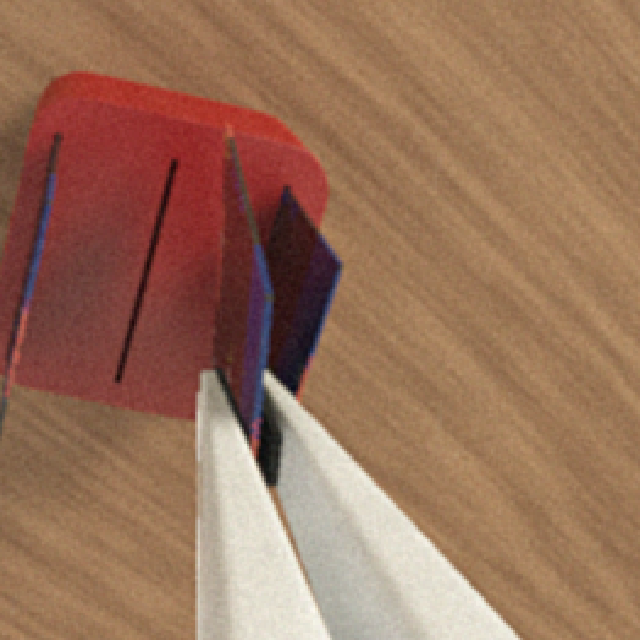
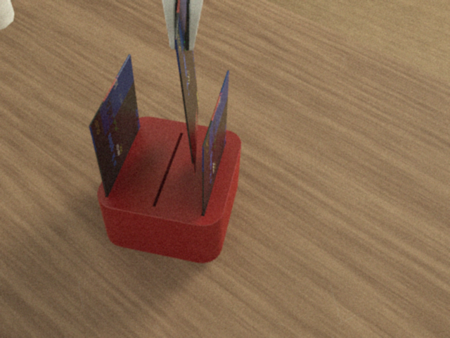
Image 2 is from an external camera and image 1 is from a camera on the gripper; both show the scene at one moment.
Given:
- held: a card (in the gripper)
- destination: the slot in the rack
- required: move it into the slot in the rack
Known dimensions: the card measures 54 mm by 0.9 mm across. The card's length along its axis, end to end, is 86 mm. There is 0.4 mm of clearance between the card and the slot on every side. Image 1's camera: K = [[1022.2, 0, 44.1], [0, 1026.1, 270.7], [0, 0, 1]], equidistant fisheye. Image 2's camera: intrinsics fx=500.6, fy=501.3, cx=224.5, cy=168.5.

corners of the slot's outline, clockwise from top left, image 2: (180,133), (183,133), (155,205), (152,205)
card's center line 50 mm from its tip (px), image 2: (187,65)
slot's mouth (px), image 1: (145,275)

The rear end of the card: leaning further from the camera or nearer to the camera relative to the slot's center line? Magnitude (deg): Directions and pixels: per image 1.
further, 1°
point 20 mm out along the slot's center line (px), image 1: (150,308)
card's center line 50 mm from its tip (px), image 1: (235,358)

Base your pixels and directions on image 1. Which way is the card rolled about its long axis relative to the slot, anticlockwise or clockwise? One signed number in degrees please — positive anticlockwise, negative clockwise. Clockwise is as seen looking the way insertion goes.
12

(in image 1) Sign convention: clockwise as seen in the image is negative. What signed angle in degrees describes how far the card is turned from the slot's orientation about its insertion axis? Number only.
12

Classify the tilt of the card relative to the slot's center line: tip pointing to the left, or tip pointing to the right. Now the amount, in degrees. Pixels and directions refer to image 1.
right, 5°

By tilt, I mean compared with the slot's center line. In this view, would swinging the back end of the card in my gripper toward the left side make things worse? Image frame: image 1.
Yes
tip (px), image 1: (221,249)

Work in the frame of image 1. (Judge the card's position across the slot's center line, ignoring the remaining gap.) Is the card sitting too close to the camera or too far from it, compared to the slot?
Too close
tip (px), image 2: (196,136)
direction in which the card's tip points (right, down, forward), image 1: [0.11, -0.38, 0.92]

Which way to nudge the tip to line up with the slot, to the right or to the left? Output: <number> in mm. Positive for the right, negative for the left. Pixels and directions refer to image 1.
-17
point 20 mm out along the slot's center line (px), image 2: (166,142)
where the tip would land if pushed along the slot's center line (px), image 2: (196,153)
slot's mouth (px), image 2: (168,167)
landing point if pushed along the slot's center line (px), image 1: (213,230)
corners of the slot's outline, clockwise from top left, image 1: (170,160), (178,162), (121,381), (113,380)
